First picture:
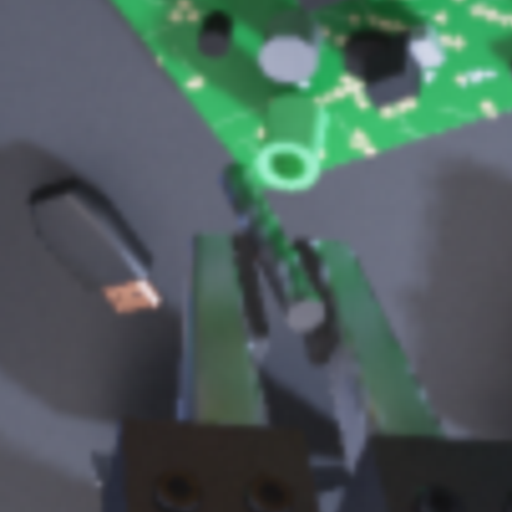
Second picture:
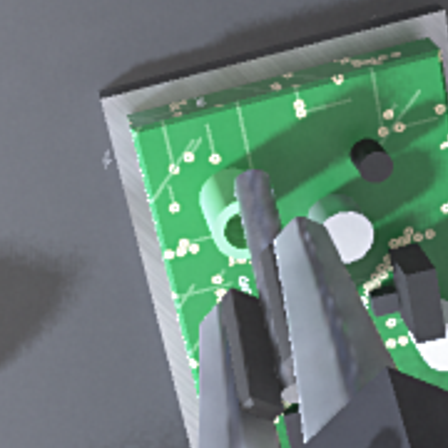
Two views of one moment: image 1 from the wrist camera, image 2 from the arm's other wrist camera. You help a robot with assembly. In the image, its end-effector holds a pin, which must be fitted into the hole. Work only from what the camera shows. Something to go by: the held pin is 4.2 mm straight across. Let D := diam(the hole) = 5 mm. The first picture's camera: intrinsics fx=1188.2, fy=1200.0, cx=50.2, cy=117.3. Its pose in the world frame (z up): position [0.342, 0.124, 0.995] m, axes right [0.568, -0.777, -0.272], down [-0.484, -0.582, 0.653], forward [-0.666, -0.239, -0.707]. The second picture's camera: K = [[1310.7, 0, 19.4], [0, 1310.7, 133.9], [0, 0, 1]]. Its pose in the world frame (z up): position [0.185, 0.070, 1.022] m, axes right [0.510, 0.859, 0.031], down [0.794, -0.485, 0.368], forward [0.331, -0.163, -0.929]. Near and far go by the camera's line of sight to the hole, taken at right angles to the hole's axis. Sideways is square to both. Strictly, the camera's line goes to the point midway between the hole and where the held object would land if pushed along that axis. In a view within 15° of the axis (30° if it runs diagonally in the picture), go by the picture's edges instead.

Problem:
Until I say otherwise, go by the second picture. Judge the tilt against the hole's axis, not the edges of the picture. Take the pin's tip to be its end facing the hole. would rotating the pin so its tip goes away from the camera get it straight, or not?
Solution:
yes
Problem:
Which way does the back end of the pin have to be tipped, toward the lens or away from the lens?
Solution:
Toward the lens
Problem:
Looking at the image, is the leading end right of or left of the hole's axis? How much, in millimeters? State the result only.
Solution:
3.0 mm right
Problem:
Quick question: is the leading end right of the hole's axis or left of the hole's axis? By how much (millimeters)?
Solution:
3.0 mm right
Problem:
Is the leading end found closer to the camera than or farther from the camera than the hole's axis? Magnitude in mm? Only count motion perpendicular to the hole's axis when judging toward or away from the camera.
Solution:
5.9 mm closer
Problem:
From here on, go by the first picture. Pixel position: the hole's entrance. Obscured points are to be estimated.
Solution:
(287, 166)
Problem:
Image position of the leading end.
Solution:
(234, 176)
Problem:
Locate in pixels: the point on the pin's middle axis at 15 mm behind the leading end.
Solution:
(271, 247)
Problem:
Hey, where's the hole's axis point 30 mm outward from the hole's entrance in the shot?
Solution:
(250, 359)
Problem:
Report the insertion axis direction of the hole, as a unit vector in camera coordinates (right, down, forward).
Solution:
[0.27, -0.65, 0.71]
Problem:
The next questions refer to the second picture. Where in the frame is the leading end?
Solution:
(251, 181)
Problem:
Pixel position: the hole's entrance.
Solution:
(245, 230)
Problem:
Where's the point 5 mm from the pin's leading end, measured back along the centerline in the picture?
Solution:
(260, 216)
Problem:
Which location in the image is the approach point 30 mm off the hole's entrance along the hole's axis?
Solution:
(306, 368)
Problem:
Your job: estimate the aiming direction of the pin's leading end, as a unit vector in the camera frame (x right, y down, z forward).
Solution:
[-0.07, -0.75, 0.66]
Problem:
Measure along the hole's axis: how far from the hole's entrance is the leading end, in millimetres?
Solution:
1.1 mm
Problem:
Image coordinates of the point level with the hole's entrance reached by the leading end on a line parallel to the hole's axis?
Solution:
(250, 177)
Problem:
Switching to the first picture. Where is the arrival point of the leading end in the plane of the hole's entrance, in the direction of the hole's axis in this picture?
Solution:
(236, 170)
